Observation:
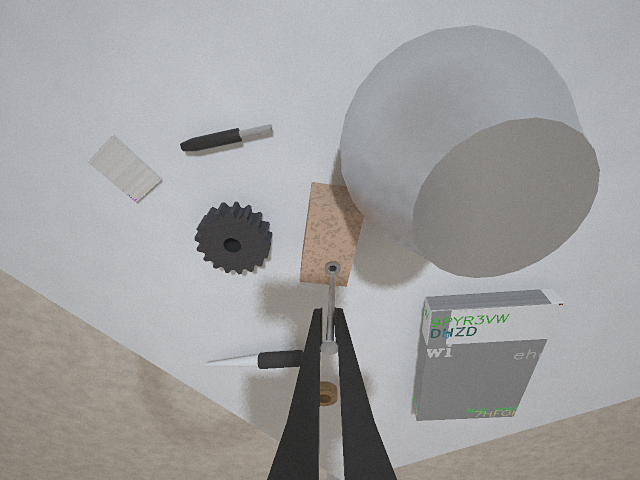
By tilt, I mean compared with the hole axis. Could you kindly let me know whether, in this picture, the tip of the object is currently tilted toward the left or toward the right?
The tip is tilted toward the right.
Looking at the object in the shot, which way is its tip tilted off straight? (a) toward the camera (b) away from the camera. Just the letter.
b
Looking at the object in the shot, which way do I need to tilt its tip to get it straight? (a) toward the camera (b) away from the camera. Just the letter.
a
